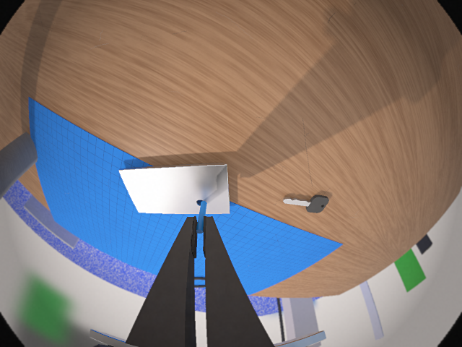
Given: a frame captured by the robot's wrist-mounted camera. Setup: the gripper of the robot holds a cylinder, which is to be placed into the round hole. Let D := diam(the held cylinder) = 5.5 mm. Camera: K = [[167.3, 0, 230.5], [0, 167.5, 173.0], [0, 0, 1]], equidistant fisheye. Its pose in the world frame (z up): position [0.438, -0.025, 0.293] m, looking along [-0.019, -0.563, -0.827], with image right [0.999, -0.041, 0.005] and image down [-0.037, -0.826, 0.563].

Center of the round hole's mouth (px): (200,202)
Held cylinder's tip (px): (204,203)
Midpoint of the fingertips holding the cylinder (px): (200,220)
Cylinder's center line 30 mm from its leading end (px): (199,230)
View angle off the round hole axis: 45.3°
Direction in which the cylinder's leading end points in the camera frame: [-0.01, -0.56, 0.83]
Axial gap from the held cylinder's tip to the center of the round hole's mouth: 0.2 mm
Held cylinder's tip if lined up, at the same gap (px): (200,203)
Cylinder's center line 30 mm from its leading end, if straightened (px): (199,230)
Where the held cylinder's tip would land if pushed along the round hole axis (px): (204,203)

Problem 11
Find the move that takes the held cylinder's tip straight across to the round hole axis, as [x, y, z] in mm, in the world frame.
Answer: [-3.4, 0.2, 0.0]

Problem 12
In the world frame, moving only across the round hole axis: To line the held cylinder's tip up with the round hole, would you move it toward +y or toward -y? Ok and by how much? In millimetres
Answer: +y, 0.2 mm

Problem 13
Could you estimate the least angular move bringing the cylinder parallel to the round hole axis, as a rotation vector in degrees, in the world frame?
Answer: [0, 0, 0]
